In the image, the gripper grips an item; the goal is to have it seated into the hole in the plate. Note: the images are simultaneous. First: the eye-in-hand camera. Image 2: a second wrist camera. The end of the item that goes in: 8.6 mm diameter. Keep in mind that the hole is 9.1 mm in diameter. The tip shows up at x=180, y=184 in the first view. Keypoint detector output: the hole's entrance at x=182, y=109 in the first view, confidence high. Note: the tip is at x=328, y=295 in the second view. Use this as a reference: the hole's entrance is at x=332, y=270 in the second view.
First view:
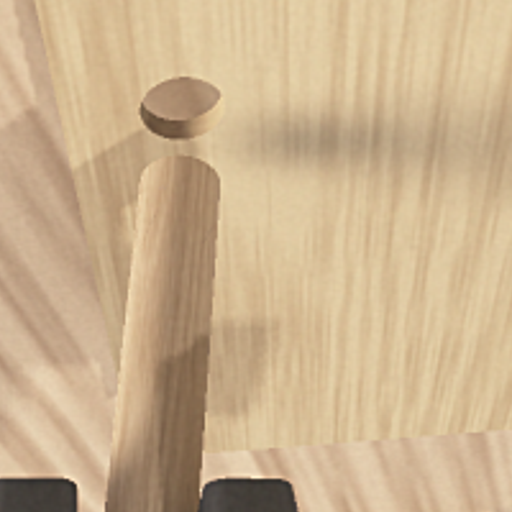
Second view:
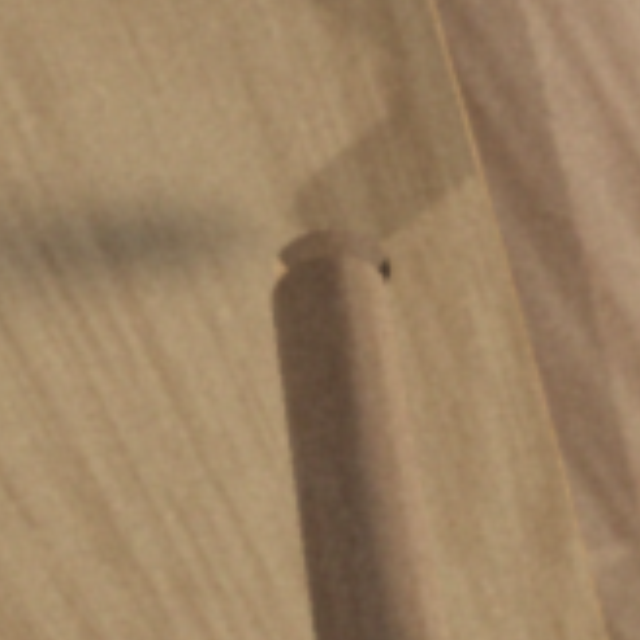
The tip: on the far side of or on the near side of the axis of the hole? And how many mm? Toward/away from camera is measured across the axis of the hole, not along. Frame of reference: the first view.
4.1 mm to the far side
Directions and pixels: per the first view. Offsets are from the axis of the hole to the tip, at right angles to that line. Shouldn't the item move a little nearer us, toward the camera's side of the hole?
Yes
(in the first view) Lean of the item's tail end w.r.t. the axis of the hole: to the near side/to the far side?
Near side
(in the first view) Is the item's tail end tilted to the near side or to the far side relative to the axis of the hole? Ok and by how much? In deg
2° to the near side
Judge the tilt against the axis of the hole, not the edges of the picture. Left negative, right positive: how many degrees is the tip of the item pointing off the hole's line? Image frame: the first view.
6°
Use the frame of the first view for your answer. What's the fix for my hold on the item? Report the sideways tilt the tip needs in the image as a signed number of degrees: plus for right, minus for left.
-6°
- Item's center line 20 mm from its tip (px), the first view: x=167, y=333
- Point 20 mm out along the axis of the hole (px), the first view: x=191, y=256
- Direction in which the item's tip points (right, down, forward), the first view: [0.11, -0.86, 0.50]
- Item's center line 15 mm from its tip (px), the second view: x=352, y=452
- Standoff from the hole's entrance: 6.8 mm
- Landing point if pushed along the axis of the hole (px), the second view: x=328, y=232
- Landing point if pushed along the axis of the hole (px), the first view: x=177, y=137
